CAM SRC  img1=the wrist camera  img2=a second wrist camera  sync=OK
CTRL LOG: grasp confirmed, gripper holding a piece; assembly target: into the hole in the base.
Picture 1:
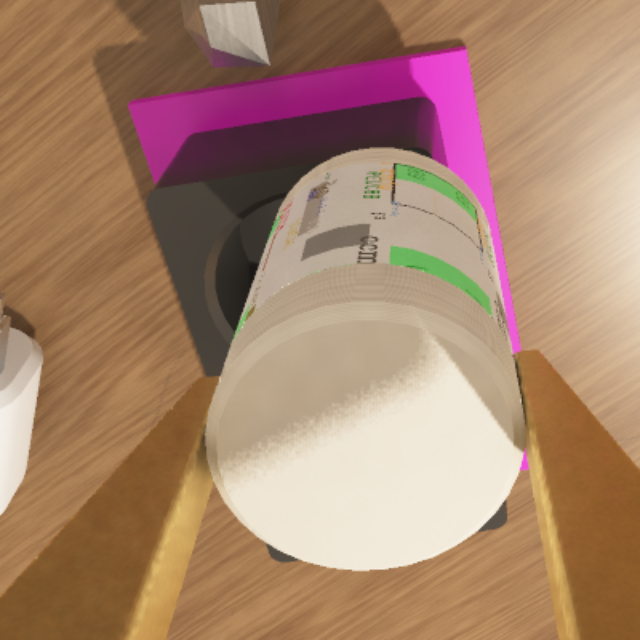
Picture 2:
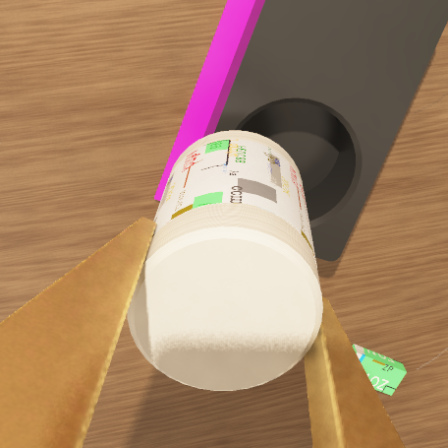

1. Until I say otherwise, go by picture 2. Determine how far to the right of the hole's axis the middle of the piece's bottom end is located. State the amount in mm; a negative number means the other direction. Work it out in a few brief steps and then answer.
Leading end at [236, 191], hole at [293, 167]
Gap along the axis ≈ 8.9 mm
Pushed straight in, it lands at [235, 183]
Its miss has a component of 60.7 px to the left
Scale that way ≈ 2.67 px/mm
Offset = 60.7 / 2.67 = 22.7 mm
=> -22.7
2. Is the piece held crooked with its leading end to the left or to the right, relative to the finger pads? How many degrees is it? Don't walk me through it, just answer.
0°
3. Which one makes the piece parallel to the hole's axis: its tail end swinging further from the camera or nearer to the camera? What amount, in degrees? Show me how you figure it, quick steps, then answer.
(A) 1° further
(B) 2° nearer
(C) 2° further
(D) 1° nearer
Leading end at [236, 191]
50 mm back along its center line: [230, 263]
If it were straight, that would be at [244, 255]
The difference has a component of 4.3 px further from the camera
At about 3.15 px/mm, that's 4.3 / 3.15 = 1.4 mm
Its tail end leans asin(1.4 / 50) = 2° that way, so its leading end points nearer to the camera
=> B
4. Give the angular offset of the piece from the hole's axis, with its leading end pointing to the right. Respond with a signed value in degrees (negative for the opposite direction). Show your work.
Leading end at [236, 191]
50 mm back along its center line: [230, 263]
If it were straight, that would be at [244, 255]
The difference has a component of 15.4 px to the left
At about 3.56 px/mm, that's 15.4 / 3.56 = 4.3 mm
Its tail end leans asin(4.3 / 50) = 5° that way, so its leading end points to the right
=> +5
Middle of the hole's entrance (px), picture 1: [320, 292]
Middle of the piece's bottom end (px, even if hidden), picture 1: [383, 248]
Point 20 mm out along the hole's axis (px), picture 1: [308, 339]
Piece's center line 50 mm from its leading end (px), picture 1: [374, 363]
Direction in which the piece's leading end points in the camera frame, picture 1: [-0.11, -0.35, 0.93]
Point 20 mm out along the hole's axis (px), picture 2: [301, 185]
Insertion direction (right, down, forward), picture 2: [-0.18, -0.30, 0.93]
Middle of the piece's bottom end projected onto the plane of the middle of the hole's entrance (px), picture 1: [385, 229]
